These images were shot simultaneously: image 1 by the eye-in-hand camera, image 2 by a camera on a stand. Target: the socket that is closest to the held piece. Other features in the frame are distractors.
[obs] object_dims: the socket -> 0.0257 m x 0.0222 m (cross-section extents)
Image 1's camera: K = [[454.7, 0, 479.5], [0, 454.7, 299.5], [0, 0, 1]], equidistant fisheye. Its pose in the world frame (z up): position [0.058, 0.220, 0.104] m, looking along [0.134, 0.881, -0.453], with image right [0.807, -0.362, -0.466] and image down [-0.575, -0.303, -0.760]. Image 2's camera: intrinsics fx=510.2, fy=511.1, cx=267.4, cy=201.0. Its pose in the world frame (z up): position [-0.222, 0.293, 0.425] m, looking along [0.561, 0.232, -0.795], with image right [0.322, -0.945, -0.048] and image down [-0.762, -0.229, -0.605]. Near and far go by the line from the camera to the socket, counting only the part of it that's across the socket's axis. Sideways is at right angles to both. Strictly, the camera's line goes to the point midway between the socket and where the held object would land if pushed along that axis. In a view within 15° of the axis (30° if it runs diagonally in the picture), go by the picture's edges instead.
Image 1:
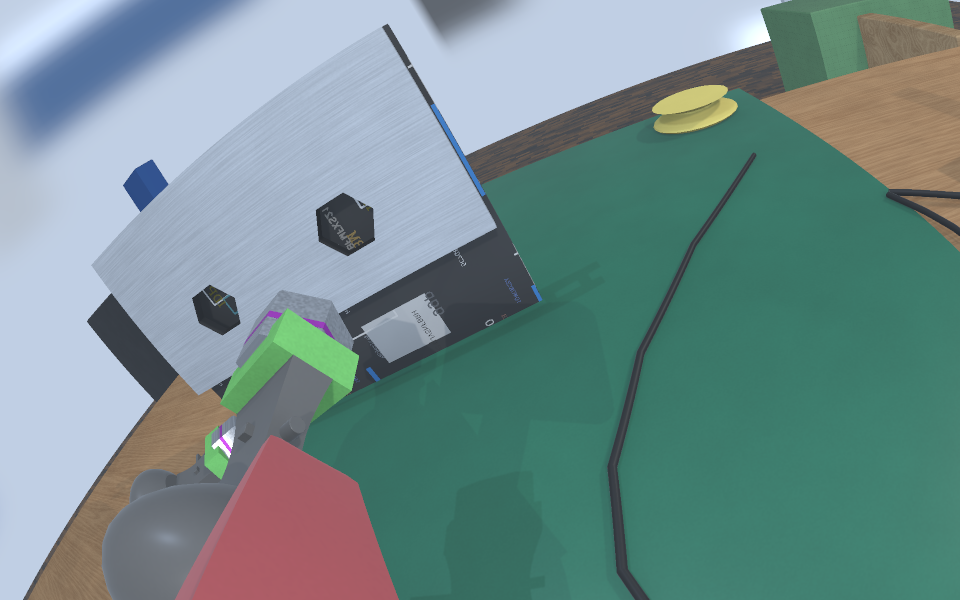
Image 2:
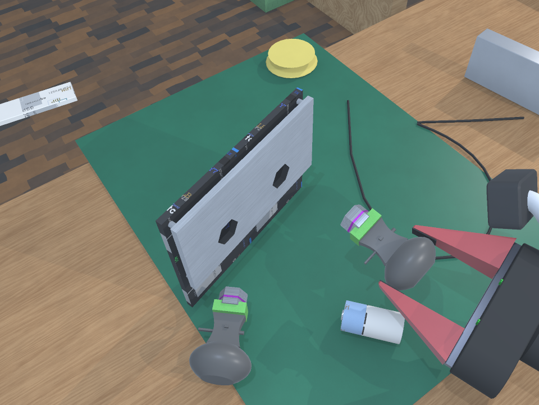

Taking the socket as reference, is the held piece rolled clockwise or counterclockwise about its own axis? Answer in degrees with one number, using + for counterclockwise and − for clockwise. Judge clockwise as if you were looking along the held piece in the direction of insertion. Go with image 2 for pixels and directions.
+16
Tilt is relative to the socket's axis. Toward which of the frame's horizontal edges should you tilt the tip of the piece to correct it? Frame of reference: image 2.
Toward the bottom edge
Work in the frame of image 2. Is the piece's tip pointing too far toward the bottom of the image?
No
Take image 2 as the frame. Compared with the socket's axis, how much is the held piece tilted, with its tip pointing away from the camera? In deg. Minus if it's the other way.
-2
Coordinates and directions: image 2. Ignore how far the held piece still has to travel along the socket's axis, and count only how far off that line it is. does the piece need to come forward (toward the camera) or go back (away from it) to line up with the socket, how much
forward, 3.3 mm
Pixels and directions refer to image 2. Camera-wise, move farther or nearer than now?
Nearer
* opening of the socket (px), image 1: [345, 225]
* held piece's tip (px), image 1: [305, 327]
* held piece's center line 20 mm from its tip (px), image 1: [282, 390]
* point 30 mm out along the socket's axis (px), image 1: [328, 255]
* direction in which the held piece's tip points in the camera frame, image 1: [-0.03, -0.62, 0.78]
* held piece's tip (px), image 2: [349, 214]
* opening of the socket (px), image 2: [281, 176]
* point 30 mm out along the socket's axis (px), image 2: [308, 191]
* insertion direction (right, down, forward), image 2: [-0.79, -0.46, 0.40]
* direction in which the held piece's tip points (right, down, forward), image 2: [-0.71, -0.61, 0.35]
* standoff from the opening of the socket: 71.0 mm
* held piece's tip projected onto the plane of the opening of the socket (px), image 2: [282, 177]
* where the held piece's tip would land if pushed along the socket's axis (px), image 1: [352, 229]
